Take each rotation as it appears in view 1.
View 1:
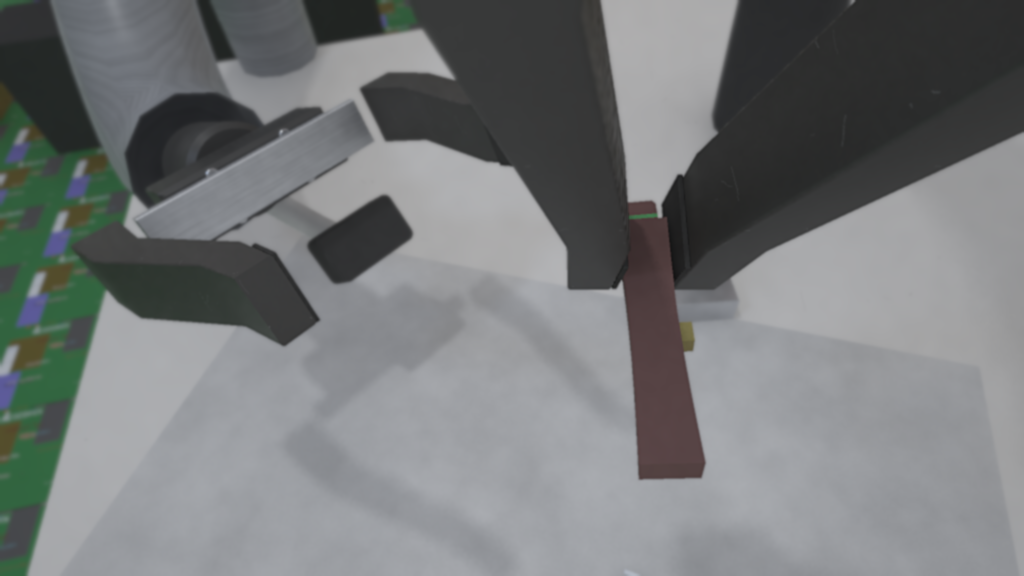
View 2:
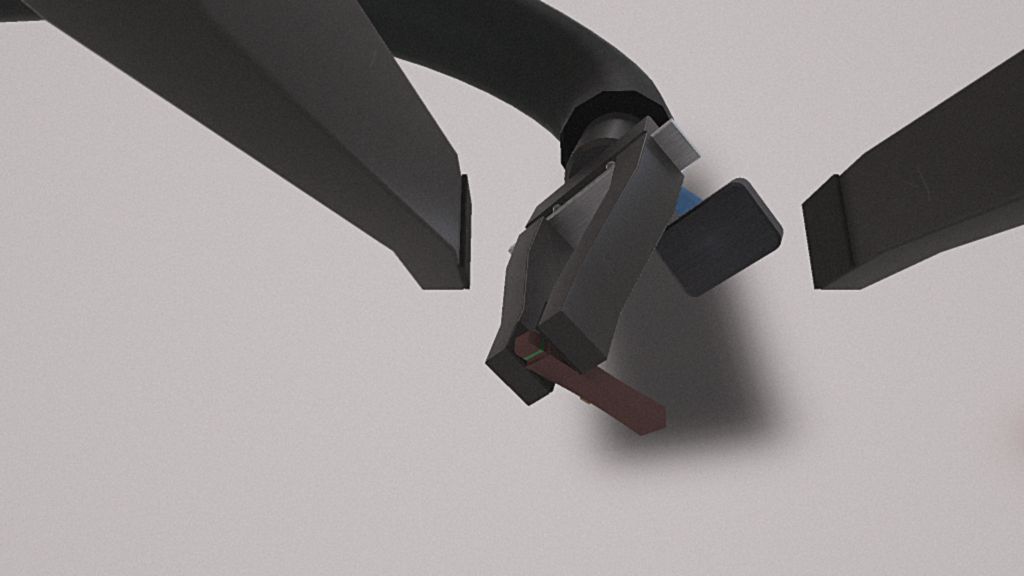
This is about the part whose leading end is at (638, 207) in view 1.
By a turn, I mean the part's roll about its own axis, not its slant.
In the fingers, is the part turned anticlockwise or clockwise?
Anticlockwise

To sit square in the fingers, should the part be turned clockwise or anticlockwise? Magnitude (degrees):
Clockwise, 9°
